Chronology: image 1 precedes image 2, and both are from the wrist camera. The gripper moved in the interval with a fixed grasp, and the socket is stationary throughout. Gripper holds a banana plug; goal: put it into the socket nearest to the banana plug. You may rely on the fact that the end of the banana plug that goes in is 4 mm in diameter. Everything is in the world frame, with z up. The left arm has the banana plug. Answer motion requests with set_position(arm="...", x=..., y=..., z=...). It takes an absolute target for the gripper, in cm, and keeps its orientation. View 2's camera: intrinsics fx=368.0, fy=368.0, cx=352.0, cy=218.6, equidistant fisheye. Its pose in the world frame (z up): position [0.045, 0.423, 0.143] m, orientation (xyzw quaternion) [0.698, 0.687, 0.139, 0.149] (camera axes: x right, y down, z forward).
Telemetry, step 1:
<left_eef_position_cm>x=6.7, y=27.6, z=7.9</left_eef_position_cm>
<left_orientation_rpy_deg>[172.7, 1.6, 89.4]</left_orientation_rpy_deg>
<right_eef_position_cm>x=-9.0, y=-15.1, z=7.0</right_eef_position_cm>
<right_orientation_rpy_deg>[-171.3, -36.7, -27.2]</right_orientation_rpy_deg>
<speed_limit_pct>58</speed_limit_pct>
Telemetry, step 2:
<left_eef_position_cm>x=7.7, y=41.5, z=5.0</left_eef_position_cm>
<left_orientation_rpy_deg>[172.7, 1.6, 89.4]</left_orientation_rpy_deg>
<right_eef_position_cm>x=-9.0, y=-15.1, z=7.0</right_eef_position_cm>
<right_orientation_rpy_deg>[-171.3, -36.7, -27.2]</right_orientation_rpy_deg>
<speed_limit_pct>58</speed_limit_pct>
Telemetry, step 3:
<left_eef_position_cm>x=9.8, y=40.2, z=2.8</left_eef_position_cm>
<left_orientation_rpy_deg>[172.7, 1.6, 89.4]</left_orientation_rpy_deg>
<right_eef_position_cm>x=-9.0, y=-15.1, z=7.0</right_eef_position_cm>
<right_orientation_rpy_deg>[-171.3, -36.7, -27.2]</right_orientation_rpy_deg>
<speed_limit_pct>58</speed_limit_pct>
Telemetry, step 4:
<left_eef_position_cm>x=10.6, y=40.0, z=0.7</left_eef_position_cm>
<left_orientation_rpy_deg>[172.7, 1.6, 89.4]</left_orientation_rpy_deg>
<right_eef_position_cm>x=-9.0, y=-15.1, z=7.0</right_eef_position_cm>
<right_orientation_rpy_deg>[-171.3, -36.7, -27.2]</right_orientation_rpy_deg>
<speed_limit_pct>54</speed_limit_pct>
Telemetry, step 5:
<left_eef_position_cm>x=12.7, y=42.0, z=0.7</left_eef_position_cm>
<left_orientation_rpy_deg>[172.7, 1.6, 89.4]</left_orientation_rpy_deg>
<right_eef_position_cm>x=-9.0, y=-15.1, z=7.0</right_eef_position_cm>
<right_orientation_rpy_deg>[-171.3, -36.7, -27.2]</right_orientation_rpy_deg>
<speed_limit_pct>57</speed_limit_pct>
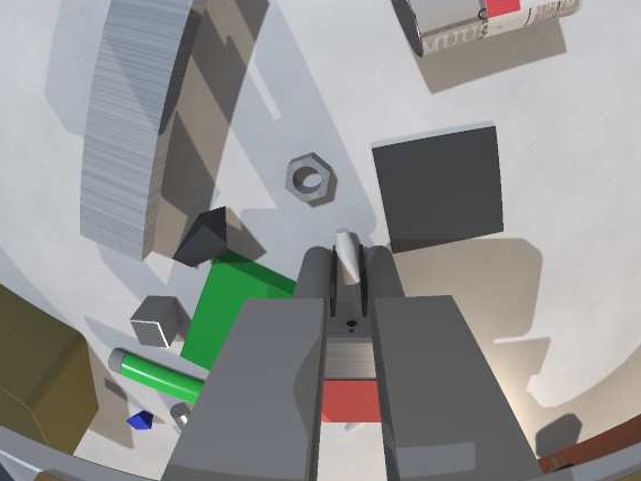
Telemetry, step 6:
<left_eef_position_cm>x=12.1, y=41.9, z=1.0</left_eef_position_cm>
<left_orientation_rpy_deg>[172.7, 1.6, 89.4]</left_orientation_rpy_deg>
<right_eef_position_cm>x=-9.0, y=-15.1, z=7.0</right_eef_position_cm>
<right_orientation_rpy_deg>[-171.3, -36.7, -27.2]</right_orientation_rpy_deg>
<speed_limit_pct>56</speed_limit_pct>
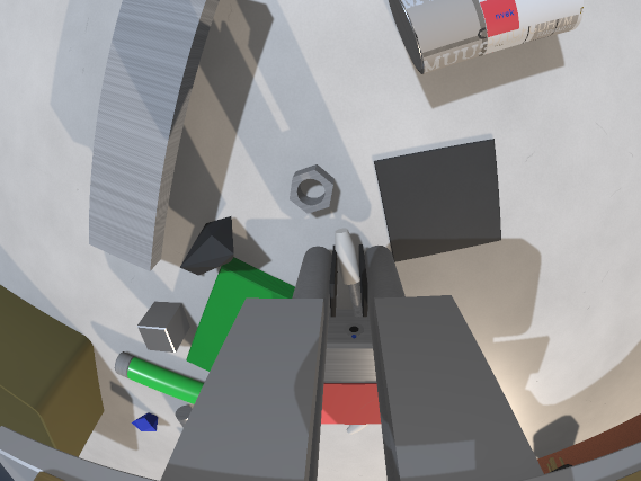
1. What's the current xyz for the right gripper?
x=-9.0, y=-15.1, z=7.0

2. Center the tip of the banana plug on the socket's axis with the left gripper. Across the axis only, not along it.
set_position(arm="left", x=12.1, y=41.7, z=1.0)

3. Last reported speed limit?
56%
